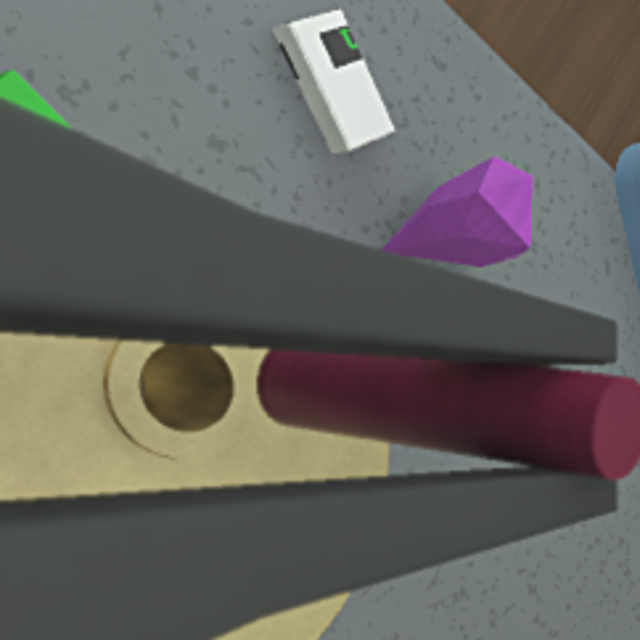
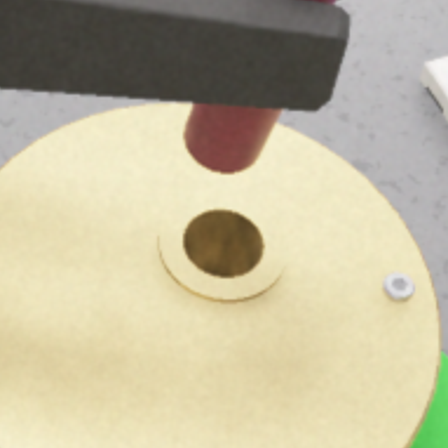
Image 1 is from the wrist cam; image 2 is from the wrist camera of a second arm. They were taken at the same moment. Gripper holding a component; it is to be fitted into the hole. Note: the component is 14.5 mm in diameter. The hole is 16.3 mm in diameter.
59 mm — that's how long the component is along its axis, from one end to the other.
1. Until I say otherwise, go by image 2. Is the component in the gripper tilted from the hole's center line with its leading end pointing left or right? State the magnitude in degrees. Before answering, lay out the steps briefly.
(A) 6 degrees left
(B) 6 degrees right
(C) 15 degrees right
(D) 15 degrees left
Leading end at (223, 138)
10 mm back along its center line: (235, 110)
If it were straight, that would be at (229, 103)
The difference has a component of 6.4 px right
At about 5.85 px/mm, that's 6.4 / 5.85 = 1.1 mm
Its back end leans asin(1.1 / 10) = 6° that way, so its leading end points left
Answer: A

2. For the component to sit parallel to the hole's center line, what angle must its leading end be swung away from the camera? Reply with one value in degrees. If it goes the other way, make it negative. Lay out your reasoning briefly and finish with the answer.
If it were straight, the component would be seen about 38° from end-on
It's seen about 31° from end-on
Its back end leans 38 - 31 = 7° closer to the camera, so its leading end points farther from the camera
Answer: -7

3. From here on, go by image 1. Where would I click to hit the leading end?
(297, 381)

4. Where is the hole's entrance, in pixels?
(188, 386)

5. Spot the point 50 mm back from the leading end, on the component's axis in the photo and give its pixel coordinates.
(568, 420)

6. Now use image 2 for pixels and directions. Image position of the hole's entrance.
(223, 242)

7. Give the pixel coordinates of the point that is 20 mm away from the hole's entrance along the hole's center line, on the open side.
(235, 185)

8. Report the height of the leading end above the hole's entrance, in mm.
33.3 mm

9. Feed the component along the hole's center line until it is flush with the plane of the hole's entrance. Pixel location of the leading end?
(203, 238)

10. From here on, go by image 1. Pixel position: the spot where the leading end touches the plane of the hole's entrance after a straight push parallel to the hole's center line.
(165, 384)

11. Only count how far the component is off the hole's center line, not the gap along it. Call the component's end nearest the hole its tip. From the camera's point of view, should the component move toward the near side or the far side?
Toward the far side.

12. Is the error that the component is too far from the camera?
No
